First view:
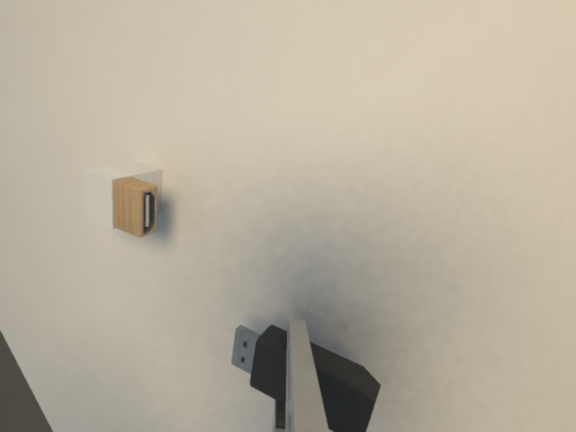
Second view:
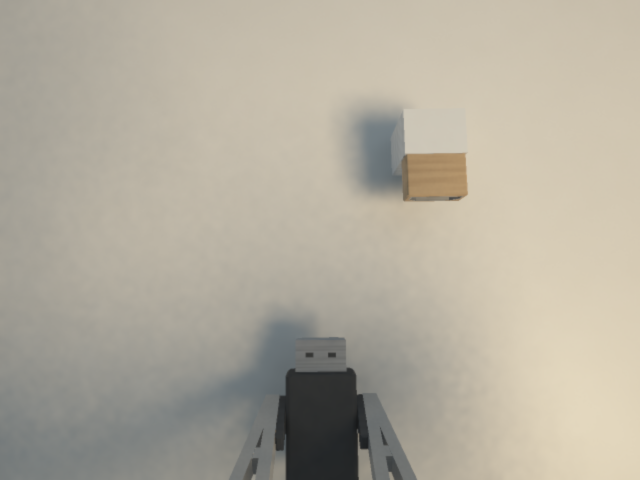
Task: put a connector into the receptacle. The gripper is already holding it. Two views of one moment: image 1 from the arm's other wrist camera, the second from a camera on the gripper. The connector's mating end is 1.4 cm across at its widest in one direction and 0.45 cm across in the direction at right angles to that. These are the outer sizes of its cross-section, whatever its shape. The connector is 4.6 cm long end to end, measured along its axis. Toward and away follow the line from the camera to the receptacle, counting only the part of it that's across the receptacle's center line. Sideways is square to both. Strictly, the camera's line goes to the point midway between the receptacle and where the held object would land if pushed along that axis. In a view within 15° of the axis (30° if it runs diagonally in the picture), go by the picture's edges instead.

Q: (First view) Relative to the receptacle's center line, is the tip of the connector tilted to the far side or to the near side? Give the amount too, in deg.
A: 0°

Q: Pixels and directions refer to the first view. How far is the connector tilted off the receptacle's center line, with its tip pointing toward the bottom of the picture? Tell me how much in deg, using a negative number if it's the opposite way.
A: 0

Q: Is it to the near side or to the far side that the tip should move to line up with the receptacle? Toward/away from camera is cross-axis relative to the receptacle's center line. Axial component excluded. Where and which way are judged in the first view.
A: Near side

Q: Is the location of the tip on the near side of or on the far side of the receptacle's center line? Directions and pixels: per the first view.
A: Far side
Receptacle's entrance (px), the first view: (149, 211)
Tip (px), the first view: (236, 342)
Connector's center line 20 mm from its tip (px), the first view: (290, 369)
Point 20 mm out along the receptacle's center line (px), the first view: (196, 229)
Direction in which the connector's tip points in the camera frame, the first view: [-0.88, -0.29, 0.37]
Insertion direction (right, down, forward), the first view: [-0.88, -0.28, 0.37]
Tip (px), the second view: (320, 338)
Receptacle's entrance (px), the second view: (434, 198)
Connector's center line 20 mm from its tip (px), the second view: (321, 412)
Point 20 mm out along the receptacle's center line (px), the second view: (437, 266)
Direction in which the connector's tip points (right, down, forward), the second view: [-0.01, -0.99, 0.12]
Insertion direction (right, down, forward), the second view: [-0.01, -0.99, 0.12]
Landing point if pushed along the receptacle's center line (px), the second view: (318, 200)
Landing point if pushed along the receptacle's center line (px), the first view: (147, 298)
